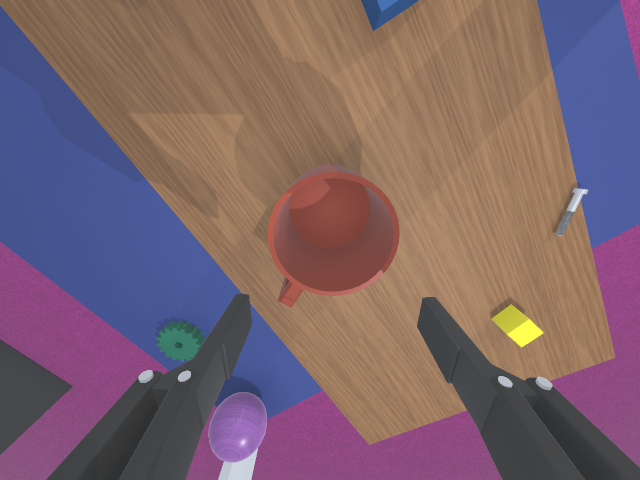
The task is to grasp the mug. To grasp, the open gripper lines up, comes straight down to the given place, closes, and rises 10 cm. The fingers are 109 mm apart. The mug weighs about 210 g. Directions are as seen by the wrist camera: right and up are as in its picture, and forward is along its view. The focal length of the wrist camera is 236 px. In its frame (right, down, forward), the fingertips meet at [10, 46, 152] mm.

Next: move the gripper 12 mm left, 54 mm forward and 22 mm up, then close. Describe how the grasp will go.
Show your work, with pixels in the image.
Open fingertips: [255, 265] and [380, 267]
Their height above the table: 36 mm
Way in: clear.
The fingers overlap it by 46 mm from their tips.
Width at the pads: 48 mm
Once gripped, the pads press on it head-on.
Weight: about 210 g
Center of mass: [326, 225], 34 mm horizontally from the middle of where it's gripped
The pads can hold that.
Answer: It's held firmly, and lifts cleanly.

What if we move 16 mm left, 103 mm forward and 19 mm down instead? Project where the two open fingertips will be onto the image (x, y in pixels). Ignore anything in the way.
[264, 298] and [364, 300]

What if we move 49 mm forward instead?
[267, 292] and [394, 294]

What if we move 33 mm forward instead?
[263, 297] and [401, 299]

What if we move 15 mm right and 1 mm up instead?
[273, 307] and [441, 310]

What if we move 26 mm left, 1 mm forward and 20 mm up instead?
[210, 278] and [377, 280]

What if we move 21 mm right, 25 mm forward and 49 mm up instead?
[288, 234] and [432, 236]

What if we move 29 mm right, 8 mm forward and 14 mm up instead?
[296, 286] and [457, 288]

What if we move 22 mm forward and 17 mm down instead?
[259, 324] and [406, 326]
